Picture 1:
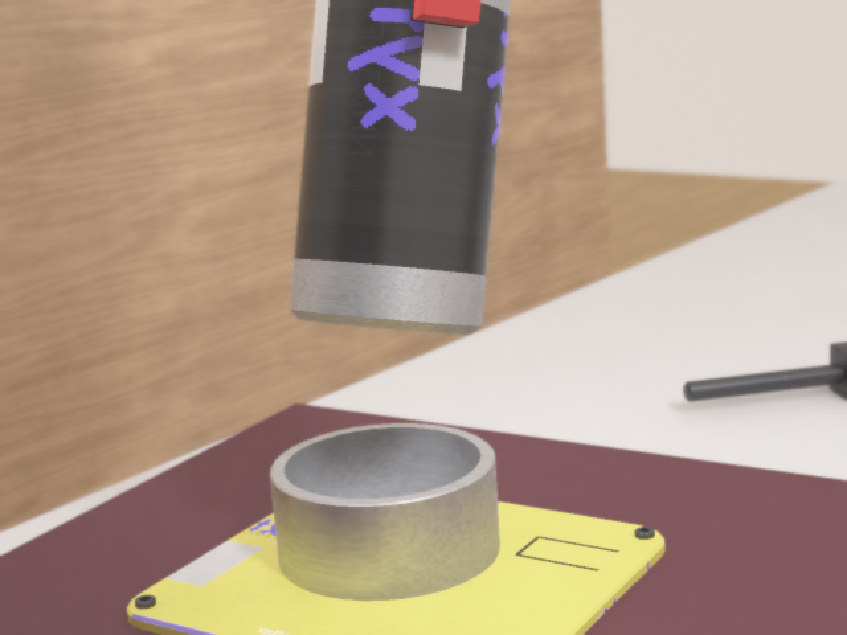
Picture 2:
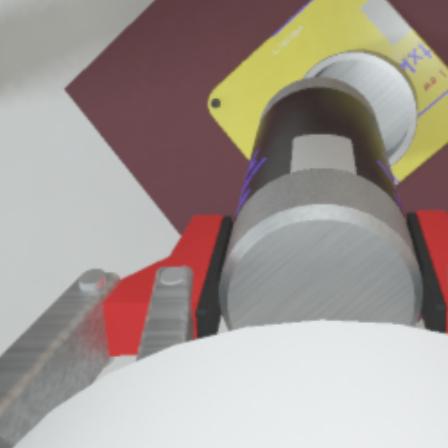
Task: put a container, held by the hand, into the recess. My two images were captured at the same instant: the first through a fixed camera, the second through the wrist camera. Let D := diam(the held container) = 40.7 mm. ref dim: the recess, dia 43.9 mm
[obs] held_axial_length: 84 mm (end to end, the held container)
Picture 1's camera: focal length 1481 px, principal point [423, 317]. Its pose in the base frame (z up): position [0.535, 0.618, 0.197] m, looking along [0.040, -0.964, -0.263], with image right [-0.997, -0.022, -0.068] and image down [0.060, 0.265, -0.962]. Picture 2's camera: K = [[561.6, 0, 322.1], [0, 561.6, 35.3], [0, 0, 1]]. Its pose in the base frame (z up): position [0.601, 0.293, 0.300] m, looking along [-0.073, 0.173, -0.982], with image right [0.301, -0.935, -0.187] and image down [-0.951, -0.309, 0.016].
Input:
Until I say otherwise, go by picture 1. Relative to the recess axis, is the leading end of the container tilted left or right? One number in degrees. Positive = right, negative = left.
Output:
-10
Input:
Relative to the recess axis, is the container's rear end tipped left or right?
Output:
Right
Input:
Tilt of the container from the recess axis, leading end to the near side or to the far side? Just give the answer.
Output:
Near side
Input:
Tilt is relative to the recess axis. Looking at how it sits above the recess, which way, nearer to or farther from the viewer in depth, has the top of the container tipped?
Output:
Away from the viewer
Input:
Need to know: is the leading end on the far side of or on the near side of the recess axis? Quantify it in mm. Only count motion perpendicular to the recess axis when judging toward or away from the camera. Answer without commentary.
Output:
7 mm to the near side
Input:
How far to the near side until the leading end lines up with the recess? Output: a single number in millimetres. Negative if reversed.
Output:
-7
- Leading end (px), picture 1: [384, 326]
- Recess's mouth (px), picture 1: [382, 460]
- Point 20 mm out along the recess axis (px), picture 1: [375, 375]
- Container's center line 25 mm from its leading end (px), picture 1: [395, 209]
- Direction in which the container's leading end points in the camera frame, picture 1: [-0.09, 1.00, 0.01]
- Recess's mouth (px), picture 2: [353, 114]
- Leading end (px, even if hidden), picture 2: [318, 132]
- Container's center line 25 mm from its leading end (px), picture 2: [319, 165]
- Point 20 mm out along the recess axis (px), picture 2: [346, 123]
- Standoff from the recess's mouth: 33 mm
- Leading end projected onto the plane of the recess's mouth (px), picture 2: [334, 116]
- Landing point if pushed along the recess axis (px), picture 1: [396, 471]
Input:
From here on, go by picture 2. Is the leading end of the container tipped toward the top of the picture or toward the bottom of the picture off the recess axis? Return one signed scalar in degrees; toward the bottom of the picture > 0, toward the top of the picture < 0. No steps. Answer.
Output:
-13
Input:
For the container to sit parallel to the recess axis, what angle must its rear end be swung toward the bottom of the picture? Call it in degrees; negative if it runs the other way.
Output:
-13
